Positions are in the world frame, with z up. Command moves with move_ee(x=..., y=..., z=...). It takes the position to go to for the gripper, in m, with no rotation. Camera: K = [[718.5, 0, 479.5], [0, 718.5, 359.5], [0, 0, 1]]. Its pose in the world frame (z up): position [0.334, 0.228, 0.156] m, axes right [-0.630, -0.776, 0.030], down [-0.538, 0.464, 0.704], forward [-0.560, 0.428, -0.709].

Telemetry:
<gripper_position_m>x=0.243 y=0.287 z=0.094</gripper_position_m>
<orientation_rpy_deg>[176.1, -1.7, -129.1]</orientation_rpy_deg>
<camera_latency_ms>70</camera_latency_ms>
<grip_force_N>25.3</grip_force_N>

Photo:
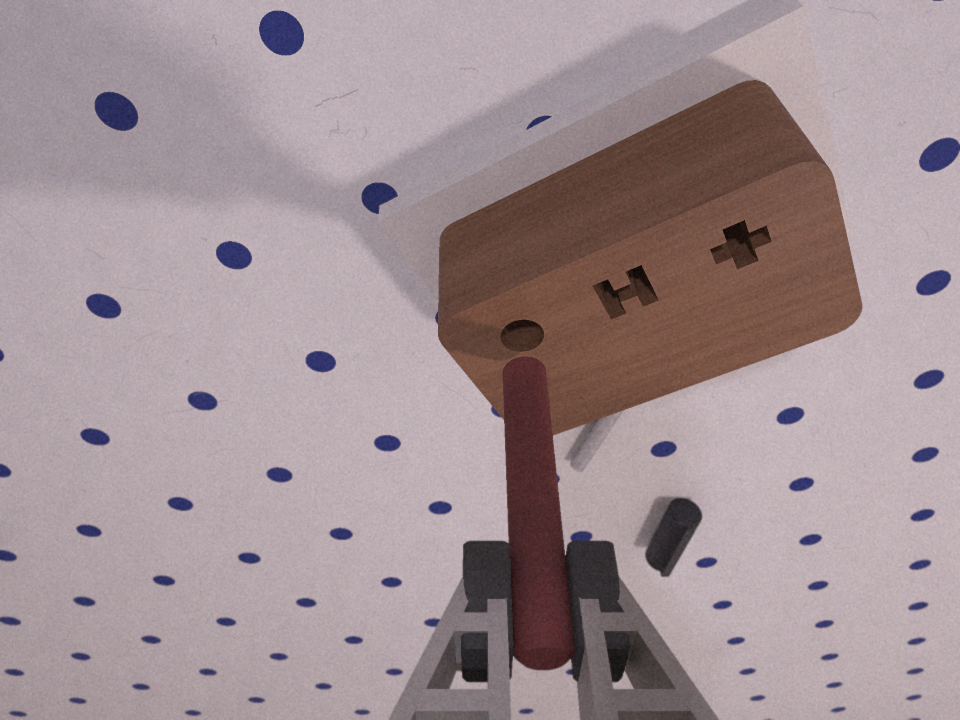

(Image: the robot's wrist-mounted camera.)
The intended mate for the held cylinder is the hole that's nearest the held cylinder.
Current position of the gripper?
x=0.243 y=0.287 z=0.094

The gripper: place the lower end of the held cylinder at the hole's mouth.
move_ee(x=0.246, y=0.285, z=0.088)
